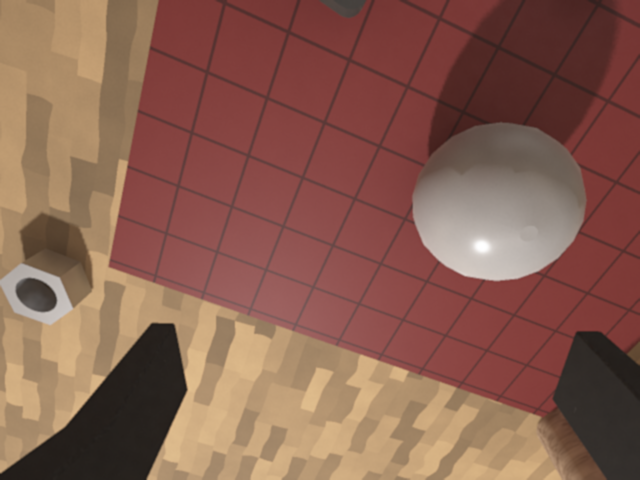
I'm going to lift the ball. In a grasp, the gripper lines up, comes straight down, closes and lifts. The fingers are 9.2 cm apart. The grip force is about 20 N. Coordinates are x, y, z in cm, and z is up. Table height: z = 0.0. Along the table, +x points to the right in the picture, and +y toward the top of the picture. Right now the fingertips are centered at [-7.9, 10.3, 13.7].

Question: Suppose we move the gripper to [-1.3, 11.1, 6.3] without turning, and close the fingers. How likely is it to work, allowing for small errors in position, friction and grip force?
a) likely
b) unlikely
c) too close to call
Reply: b

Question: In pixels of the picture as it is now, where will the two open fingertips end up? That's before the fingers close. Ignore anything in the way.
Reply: [402, 222] and [629, 225]

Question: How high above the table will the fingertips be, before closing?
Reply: 6.3 cm

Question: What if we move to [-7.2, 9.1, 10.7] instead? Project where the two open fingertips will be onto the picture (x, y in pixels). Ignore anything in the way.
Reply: [241, 324] and [523, 329]

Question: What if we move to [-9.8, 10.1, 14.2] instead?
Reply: [94, 381] and [488, 391]

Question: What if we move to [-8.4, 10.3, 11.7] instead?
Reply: [190, 312] and [508, 317]

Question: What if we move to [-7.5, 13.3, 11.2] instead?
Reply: [213, 211] and [554, 214]

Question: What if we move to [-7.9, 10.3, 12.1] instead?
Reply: [201, 320] and [531, 327]

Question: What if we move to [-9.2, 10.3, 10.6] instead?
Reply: [178, 290] and [466, 295]
